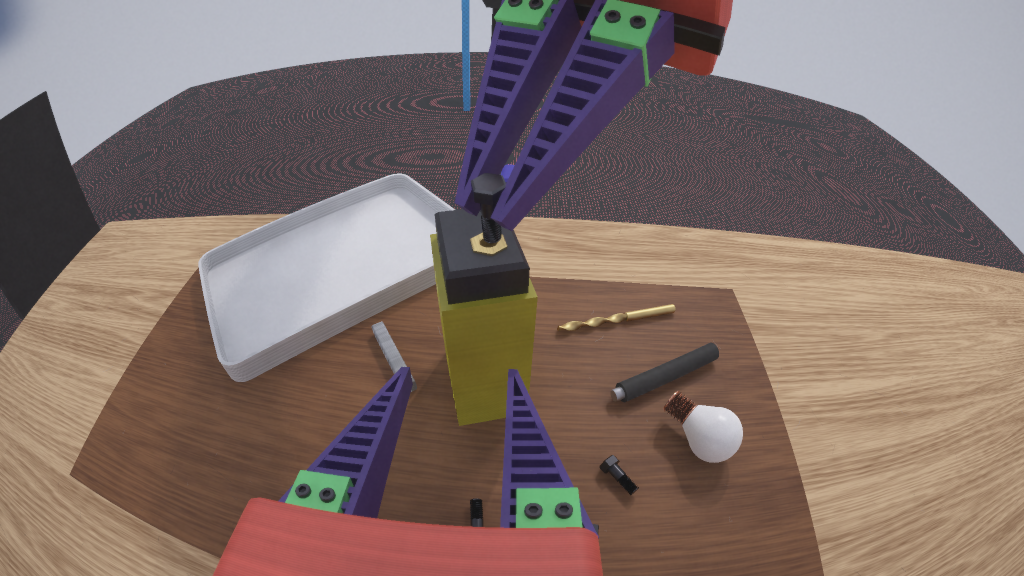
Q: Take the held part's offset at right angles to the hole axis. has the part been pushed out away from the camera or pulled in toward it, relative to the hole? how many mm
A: pulled in toward the camera, 24 mm
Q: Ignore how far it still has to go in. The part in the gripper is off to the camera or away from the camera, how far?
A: To the camera, 24 mm.
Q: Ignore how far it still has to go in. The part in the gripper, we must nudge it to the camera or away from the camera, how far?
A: Away from the camera, 24 mm.
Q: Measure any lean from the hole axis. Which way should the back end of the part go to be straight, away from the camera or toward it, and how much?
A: Away from the camera, 8 degrees.
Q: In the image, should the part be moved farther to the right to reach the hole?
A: No
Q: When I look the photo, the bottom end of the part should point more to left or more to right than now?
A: left
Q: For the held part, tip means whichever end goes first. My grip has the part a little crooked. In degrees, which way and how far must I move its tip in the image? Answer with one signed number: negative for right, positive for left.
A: 3°
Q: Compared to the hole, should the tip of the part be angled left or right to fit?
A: Left.
